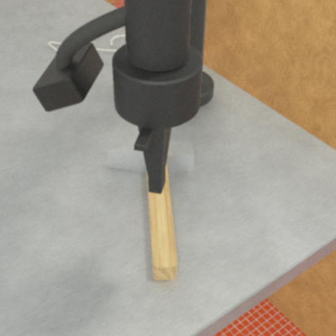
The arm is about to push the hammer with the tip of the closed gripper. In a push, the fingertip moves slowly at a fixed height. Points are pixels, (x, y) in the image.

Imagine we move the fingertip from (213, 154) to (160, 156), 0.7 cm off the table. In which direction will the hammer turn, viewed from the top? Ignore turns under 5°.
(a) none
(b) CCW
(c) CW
b
